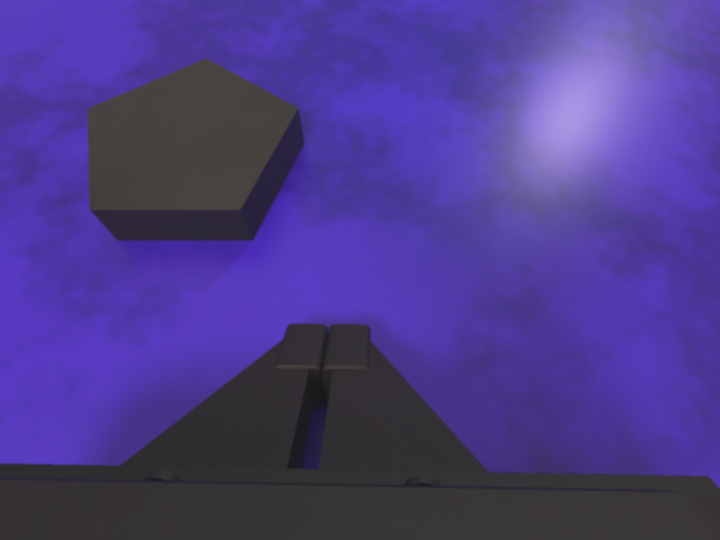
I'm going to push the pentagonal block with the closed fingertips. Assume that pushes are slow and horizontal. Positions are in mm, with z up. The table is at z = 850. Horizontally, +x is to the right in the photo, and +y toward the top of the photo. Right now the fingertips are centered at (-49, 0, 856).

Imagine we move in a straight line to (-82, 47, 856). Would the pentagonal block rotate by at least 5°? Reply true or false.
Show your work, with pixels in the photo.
The push goes from (329, 343) to (223, 194).
In the photo, it goes mostly up.
The center of mass is at (194, 151).
The push's line passes through the center of mass.
Pushing up, through the center of mass, slides it with almost no turn.
Answer: false

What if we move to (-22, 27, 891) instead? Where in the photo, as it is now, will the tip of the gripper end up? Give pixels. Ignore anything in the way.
(449, 164)

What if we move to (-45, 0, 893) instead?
(333, 275)

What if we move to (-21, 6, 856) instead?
(440, 321)

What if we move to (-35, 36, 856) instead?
(380, 224)
